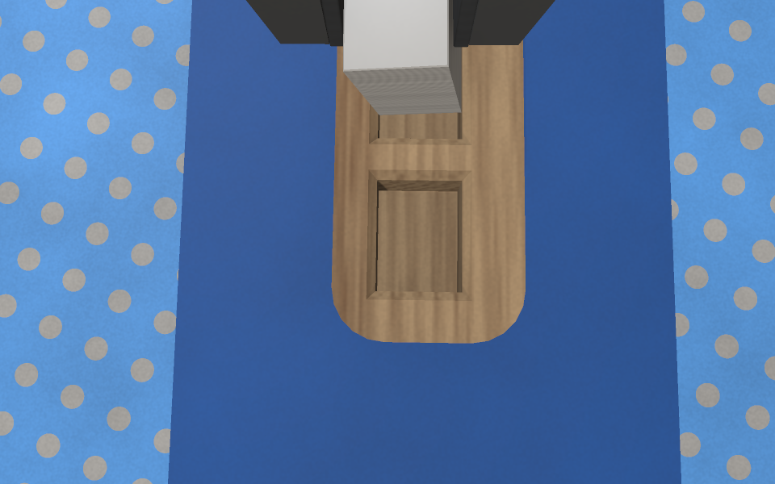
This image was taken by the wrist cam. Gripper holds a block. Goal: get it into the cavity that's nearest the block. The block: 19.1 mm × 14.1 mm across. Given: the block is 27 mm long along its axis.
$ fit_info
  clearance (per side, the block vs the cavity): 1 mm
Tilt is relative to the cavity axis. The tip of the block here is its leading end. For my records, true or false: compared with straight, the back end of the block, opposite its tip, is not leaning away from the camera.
True

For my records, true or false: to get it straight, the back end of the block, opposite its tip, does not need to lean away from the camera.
False

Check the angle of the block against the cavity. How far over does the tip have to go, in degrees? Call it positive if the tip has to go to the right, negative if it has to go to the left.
-9°

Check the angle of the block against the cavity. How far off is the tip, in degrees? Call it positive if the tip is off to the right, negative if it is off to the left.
+9°
